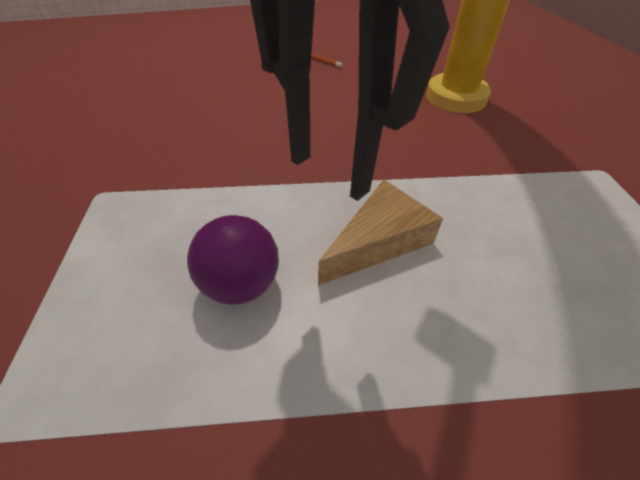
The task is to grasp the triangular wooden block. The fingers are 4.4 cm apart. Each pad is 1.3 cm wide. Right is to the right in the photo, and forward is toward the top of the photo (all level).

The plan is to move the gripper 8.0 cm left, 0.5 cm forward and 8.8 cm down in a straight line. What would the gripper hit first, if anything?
The ball
